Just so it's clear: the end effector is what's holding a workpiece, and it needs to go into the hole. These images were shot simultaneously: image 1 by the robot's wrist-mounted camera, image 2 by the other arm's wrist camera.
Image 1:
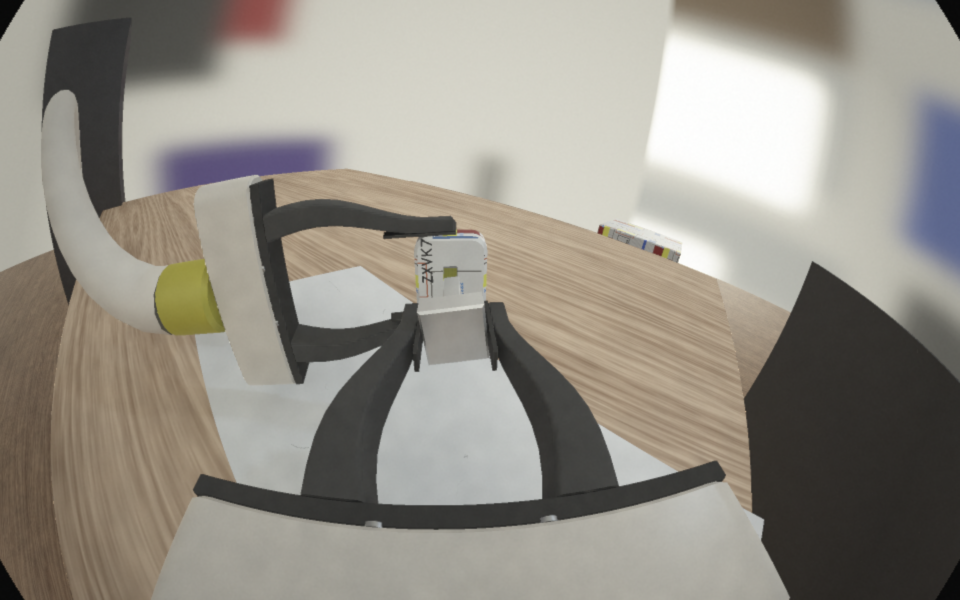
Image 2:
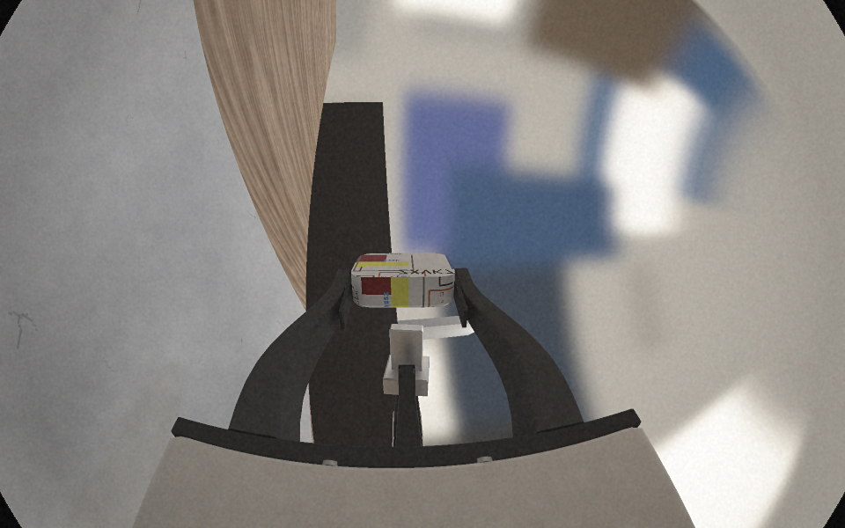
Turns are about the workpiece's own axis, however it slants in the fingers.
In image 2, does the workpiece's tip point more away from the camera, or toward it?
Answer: toward

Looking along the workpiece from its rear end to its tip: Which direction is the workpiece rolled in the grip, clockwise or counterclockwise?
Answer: counterclockwise

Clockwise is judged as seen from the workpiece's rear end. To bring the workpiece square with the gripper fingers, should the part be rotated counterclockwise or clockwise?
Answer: clockwise

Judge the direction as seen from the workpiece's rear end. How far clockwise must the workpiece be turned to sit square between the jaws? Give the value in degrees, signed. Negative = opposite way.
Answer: 7

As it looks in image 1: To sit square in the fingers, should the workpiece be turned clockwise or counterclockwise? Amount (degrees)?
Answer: clockwise, 7 degrees
